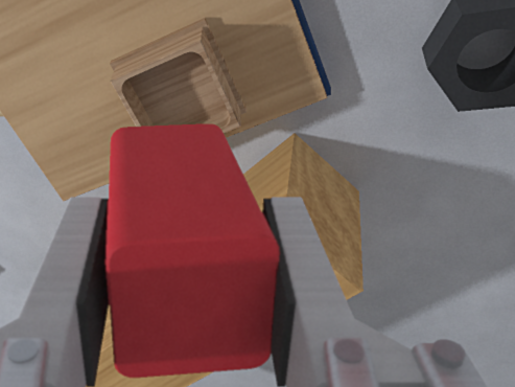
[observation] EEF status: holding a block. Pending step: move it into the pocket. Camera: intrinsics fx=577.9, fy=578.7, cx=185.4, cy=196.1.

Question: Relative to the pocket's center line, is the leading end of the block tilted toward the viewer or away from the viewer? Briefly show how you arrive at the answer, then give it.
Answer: If it were straight, the block would be seen about 32° from end-on
It's seen about 24° from end-on
Its tail end leans 32 - 24 = 8° toward the viewer, so its leading end points away from the viewer
So: away
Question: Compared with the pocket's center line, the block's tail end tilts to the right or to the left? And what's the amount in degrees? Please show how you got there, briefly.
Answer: Leading end at [168, 177]
50 mm back along its center line: [185, 268]
If it were straight, that would be at [149, 292]
The difference has a component of 31.1 px to the right
At about 4.46 px/mm, that's 31.1 / 4.46 = 7.0 mm
Its tail end leans asin(7.0 / 50) = 8° that way, so its leading end points to the left
So: right, 8°
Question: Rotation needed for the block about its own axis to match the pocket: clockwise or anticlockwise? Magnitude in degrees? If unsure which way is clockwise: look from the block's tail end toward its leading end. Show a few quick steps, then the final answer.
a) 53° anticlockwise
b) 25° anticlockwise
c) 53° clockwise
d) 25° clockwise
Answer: Across its leading end, its midline runs from [114, 179] to [220, 174]
Matched to the pocket, that would run from [121, 200] to [216, 153]
So it's rolled about 25° clockwise
So: b
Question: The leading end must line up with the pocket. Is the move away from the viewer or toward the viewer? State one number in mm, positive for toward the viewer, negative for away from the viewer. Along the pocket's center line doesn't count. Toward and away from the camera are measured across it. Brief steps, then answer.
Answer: Leading end at [168, 177], pocket at [176, 104]
Gap along the axis ≈ 59.8 mm
Pushed straight in, it lands at [181, 96]
Its miss has a component of 8.8 px toward the viewer
Scale that way ≈ 2.39 px/mm
Offset = 8.8 / 2.39 = 3.7 mm
So: -3.7
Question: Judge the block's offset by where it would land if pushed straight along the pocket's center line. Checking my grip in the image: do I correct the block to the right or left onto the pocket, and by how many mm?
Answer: Left, 1.3 mm
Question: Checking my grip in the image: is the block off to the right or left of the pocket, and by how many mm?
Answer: Right, 1.3 mm
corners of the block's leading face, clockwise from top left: [111, 128], [222, 124], [219, 221], [117, 226]
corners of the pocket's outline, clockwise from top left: [116, 83], [198, 47], [234, 124], [157, 155]
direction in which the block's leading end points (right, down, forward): [-0.10, -0.43, 0.90]
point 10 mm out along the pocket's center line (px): [174, 115]
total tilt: 12°
